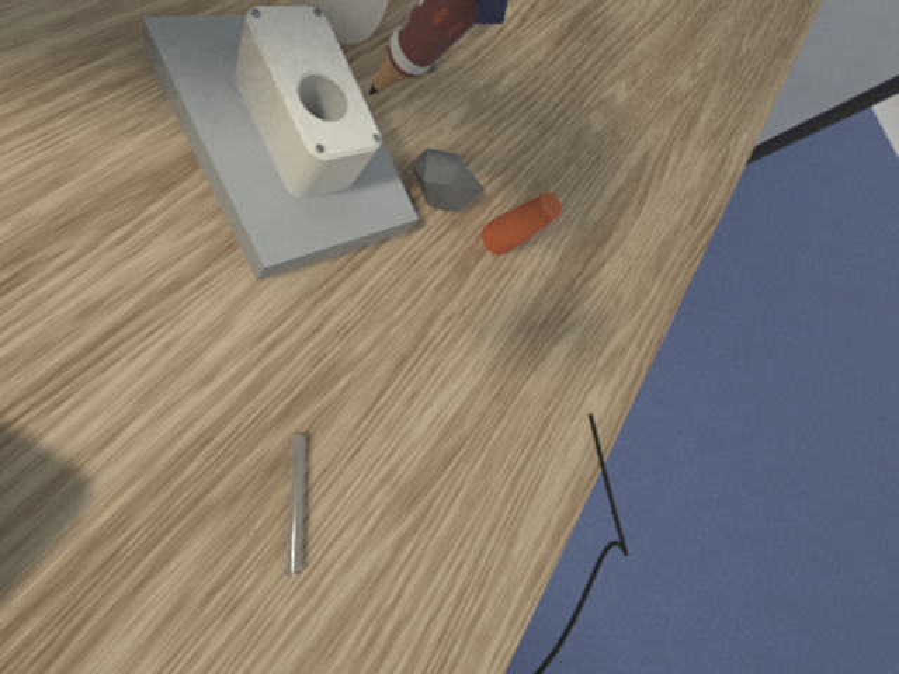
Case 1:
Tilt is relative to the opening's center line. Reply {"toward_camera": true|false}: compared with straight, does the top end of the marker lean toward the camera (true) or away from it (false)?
{"toward_camera": true}

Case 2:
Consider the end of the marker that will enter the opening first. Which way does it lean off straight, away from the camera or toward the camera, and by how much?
Away from the camera, 10.2°

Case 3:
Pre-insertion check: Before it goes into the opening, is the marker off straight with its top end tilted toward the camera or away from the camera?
Its top end is tilted 10.2° toward the camera.

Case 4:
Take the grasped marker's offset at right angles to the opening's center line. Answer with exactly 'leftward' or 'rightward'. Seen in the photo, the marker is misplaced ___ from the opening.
rightward

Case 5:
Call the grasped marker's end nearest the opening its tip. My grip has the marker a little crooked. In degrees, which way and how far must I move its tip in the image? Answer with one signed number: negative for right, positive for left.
-6.0°
